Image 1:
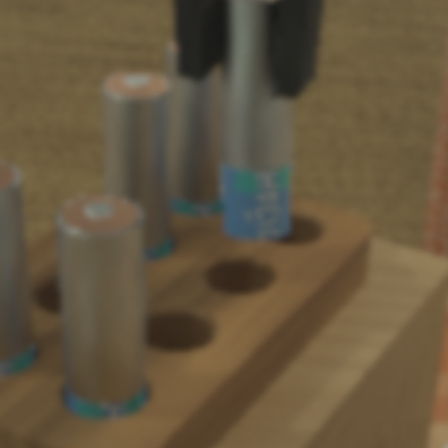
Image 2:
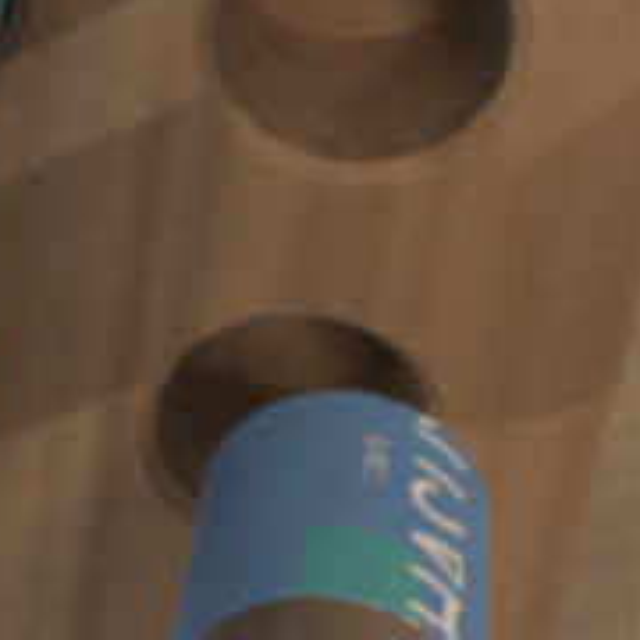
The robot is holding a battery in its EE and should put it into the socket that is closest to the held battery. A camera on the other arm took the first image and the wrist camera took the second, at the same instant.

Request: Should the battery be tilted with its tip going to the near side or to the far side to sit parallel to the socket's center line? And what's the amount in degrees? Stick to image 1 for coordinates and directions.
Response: far side, 9°

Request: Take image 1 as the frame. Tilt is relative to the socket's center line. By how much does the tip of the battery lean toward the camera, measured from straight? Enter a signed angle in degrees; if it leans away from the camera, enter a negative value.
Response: 9°

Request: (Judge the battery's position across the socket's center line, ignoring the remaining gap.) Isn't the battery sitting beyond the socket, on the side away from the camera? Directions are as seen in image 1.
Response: Yes

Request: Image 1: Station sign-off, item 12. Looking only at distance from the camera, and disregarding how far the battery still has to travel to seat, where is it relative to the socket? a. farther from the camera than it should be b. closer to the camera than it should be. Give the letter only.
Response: a
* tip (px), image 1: (257, 229)
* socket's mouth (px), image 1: (238, 274)
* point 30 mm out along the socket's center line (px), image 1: (241, 178)
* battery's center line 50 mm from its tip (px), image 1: (255, 48)
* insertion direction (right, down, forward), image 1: [-0.09, 0.83, 0.56]
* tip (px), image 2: (344, 512)
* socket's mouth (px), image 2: (292, 436)
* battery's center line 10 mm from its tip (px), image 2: (334, 617)
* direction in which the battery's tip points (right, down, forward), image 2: [0.09, -0.30, 0.95]
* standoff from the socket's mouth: 13 mm
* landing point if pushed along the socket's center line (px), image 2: (338, 380)
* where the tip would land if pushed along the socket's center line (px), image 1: (255, 268)

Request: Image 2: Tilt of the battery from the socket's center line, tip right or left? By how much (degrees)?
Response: right, 5°
